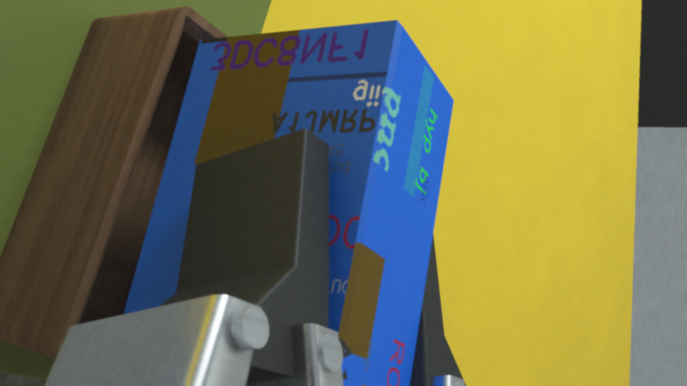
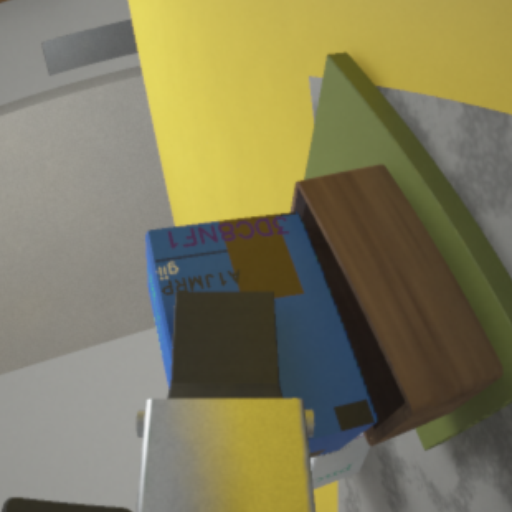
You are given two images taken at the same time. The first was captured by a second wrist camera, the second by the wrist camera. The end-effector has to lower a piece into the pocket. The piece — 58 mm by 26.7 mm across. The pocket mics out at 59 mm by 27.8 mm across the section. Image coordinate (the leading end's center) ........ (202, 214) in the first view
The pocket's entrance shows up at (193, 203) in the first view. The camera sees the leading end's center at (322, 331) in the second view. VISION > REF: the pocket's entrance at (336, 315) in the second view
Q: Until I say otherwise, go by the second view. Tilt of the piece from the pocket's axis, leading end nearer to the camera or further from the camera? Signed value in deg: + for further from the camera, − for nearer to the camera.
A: 4
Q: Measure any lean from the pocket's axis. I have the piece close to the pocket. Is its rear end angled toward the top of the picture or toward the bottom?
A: Top
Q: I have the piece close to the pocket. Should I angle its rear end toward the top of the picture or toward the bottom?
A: Bottom
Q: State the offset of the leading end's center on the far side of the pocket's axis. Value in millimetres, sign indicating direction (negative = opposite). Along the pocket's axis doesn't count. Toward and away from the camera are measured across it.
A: 0
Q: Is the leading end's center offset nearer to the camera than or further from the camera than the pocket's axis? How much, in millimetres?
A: 0 mm
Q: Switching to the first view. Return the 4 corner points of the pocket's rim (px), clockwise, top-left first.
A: (190, 29), (279, 97), (196, 368), (81, 341)
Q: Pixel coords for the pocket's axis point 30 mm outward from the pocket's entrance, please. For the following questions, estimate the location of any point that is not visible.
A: (316, 215)
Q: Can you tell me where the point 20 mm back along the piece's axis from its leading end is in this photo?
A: (293, 218)
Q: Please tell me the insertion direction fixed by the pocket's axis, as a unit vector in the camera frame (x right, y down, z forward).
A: [-0.81, -0.06, 0.58]
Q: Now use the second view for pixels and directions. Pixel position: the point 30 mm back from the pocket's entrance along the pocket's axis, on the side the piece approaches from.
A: (227, 349)
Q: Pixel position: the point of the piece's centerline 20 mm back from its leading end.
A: (248, 344)
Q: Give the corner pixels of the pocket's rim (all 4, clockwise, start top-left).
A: (300, 197), (401, 402), (367, 432), (288, 255)
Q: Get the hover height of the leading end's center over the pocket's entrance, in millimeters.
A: 5
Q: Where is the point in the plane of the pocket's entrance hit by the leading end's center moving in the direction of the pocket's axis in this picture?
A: (339, 325)
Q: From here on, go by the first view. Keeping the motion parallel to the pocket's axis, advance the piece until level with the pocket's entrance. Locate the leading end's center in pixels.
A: (184, 212)
